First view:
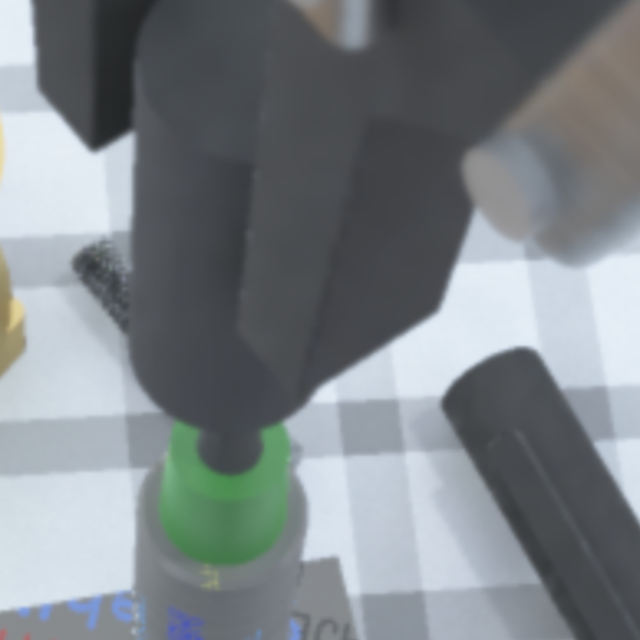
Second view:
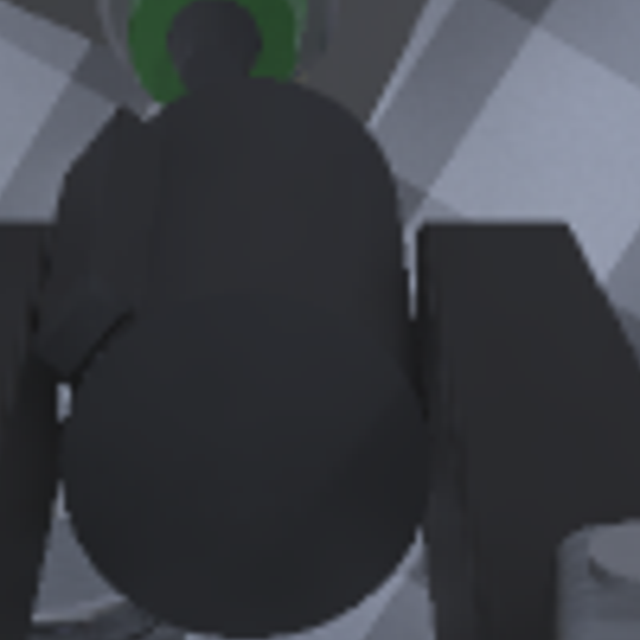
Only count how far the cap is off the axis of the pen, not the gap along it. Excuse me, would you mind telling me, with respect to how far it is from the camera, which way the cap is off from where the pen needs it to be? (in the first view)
Too near the camera

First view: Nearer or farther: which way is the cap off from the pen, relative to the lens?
Nearer

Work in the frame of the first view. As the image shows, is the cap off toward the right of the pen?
No

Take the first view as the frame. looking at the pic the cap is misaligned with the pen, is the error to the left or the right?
to the left
